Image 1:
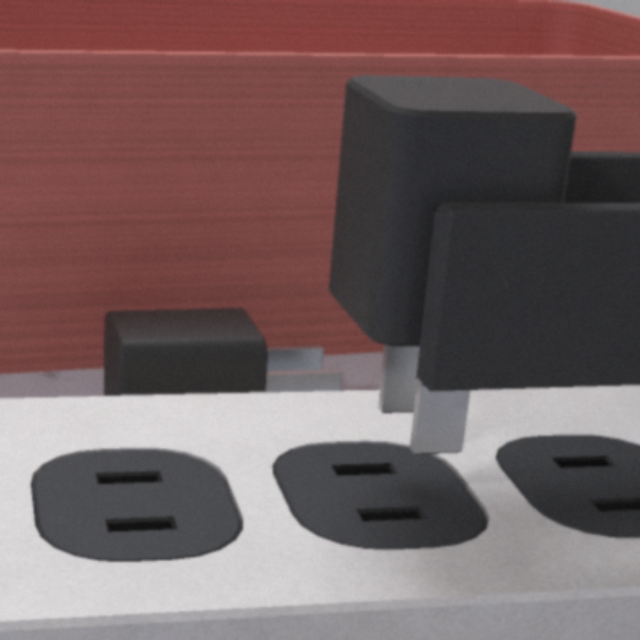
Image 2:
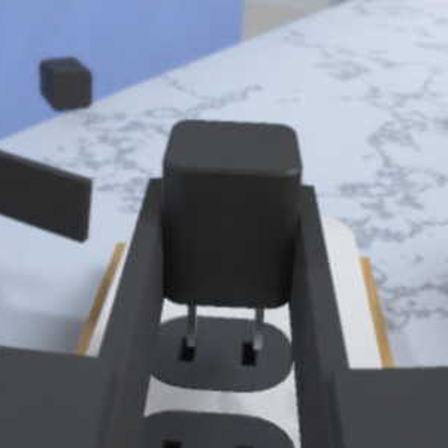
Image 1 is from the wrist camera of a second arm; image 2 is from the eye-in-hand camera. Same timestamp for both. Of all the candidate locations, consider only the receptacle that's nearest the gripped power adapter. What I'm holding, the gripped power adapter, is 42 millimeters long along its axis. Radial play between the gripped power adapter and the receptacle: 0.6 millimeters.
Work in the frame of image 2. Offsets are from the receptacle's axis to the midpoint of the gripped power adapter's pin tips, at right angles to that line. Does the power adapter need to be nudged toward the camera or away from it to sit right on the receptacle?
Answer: Away from it

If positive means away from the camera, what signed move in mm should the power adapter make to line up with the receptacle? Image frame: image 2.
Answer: +5.1 mm

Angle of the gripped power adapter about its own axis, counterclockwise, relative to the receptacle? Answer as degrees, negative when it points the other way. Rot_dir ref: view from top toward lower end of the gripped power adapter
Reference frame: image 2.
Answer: 2

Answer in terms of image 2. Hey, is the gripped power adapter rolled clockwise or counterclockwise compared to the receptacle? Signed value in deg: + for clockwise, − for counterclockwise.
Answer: -2
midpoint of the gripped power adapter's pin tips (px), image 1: (418, 431)
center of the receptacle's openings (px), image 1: (377, 490)
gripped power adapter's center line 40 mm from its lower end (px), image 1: (456, 109)
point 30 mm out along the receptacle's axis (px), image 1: (400, 260)
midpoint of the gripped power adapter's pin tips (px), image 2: (224, 339)
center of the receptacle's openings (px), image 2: (218, 351)
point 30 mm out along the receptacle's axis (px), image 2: (223, 227)
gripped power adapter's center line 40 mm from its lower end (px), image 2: (233, 153)
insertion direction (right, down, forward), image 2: [-0.05, 0.96, 0.29]
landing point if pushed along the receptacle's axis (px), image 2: (223, 367)
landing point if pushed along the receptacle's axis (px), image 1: (412, 484)

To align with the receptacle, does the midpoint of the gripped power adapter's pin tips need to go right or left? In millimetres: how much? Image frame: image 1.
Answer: left, 4.3 mm

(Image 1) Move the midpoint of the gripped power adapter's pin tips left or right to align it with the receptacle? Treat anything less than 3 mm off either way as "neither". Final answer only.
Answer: left
